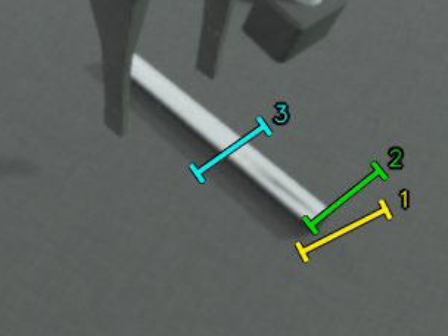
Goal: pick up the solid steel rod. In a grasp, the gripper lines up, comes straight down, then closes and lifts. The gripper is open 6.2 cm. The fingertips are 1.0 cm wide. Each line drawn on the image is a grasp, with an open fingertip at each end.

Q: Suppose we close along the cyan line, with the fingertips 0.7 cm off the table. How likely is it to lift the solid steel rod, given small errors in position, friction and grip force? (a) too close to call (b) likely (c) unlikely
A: b
